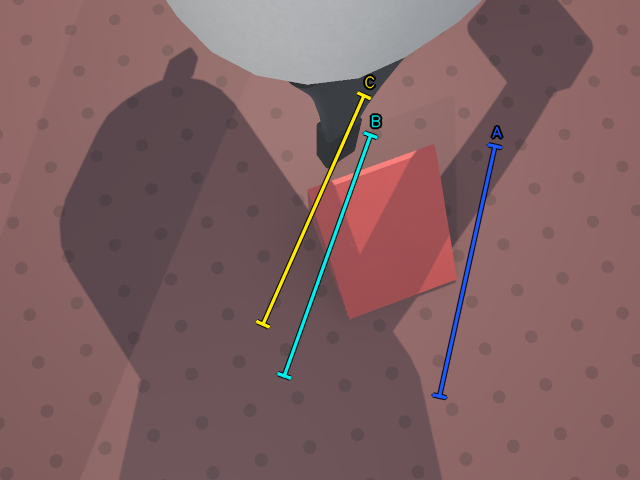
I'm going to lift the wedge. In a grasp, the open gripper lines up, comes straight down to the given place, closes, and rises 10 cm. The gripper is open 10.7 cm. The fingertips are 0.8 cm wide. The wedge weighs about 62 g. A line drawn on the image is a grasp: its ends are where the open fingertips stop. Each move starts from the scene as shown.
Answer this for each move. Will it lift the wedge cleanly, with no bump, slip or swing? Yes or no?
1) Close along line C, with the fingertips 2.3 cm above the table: No
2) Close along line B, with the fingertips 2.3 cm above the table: No
